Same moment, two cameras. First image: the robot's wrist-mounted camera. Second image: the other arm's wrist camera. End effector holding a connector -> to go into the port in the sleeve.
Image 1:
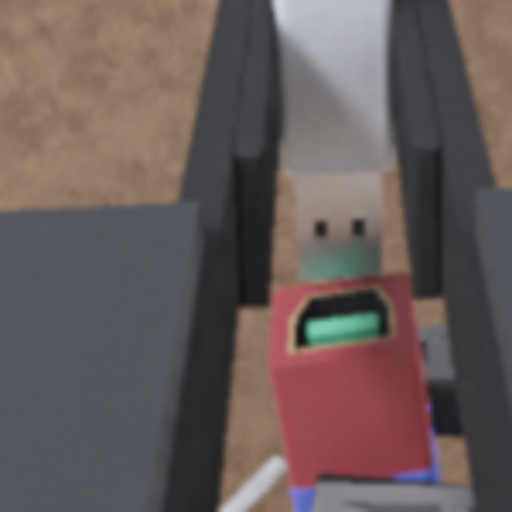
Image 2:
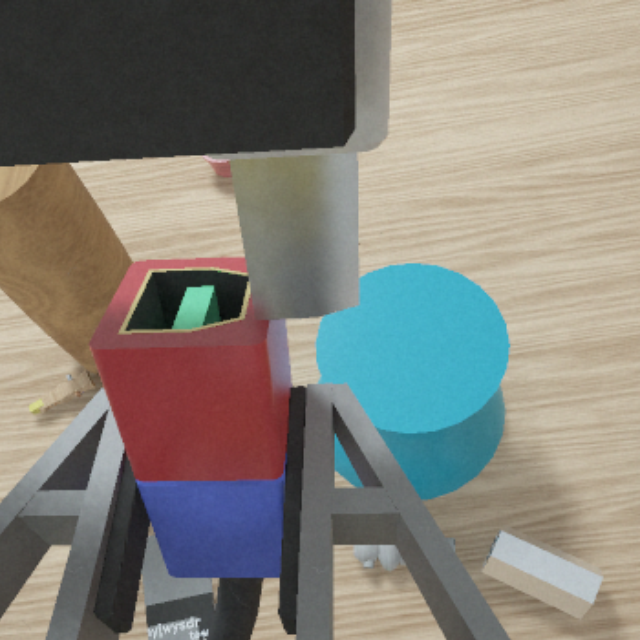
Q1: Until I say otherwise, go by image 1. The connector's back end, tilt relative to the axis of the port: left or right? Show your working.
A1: Leading end at [340, 260]
20 mm back along its center line: [335, 72]
If it were straight, that would be at [310, 74]
The difference has a component of 25.5 px right
At about 10.7 px/mm, that's 25.5 / 10.7 = 2.4 mm
Its back end leans asin(2.4 / 20) = 7° that way, so its leading end points left
Final answer: Right
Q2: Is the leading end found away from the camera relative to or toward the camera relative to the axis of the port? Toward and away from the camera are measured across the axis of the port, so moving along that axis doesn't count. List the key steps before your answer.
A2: Image 1: leading end at [340, 260], port at [341, 317]
Image 2: leading end at [308, 286], port at [191, 298]
Let g be the gap along the axis, d the offset away from image 1's camera, and s the offset to the right in image 1
s ≈ 0.8 mm
In image 1 it looks 5.3 mm out along the axis: 0.84 g + 0.55 d = 5.3
In image 2 it looks 8.5 mm across the axis (right is positive): 0.98 d - 0.19 s = 8.5
Solving: g = 0.5 mm, d = 8.8 mm
Final answer: Away
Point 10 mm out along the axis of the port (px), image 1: [326, 221]
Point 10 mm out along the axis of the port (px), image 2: [163, 161]
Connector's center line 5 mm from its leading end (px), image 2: [303, 225]
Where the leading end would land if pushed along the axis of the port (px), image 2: [309, 293]
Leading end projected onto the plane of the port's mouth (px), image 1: [341, 265]
